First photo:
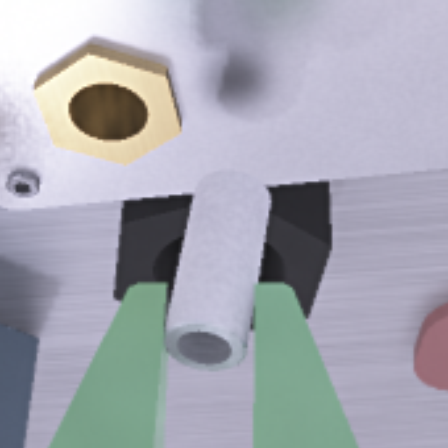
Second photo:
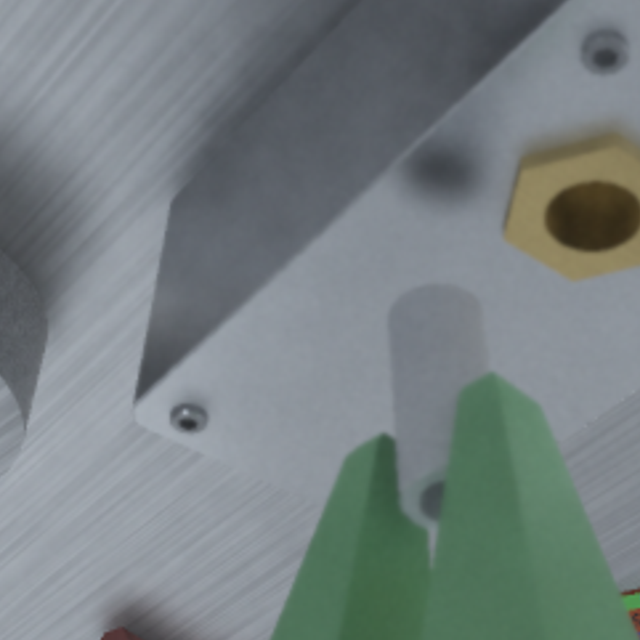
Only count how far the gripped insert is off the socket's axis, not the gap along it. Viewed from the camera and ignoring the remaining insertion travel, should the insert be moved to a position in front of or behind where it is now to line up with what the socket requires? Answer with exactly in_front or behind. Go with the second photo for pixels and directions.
in_front
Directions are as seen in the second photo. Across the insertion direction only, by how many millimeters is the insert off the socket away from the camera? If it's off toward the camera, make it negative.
+5 mm
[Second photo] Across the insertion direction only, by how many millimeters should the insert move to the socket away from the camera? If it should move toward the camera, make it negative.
-5 mm
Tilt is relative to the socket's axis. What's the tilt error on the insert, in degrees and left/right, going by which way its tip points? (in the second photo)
6° left
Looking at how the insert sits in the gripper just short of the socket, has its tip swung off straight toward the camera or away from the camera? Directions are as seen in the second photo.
Its tip has swung 4° away from the camera.
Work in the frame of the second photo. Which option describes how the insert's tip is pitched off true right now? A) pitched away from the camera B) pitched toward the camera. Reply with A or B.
A
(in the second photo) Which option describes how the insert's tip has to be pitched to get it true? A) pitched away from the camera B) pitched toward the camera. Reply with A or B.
B
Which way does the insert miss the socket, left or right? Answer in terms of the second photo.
left
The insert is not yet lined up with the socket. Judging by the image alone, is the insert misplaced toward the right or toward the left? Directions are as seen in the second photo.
Toward the left
